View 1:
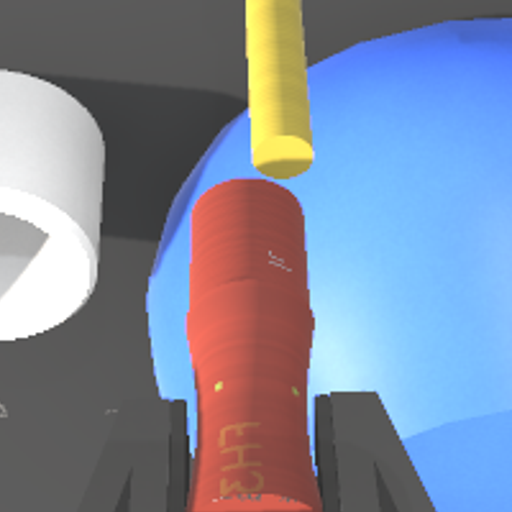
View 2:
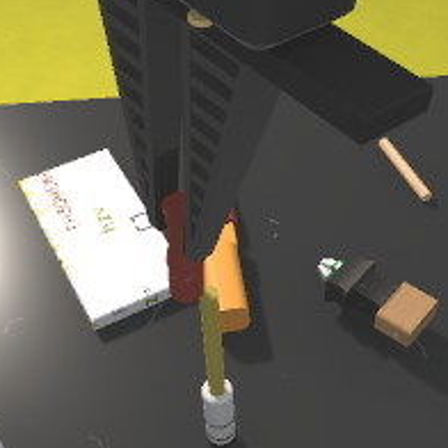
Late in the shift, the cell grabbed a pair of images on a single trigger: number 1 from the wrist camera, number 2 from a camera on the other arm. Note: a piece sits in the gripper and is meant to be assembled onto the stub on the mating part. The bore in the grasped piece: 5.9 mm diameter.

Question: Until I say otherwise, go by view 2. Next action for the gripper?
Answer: Swing the piece's rear end 2° to the left and 2° nearer to the camera, pivoting on its leading end. Move the piece 5.9 mm to the right. Then push it straight on.
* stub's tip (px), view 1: (282, 157)
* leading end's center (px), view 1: (247, 217)
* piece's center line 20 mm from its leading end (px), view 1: (251, 394)
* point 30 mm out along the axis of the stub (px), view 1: (301, 447)
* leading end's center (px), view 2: (187, 289)
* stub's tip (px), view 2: (208, 292)
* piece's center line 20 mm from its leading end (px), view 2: (184, 240)
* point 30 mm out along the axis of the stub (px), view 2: (201, 221)
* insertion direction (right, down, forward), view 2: [0.03, 0.64, 0.77]
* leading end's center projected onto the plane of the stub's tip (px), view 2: (187, 294)
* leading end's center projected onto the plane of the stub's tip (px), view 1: (246, 197)
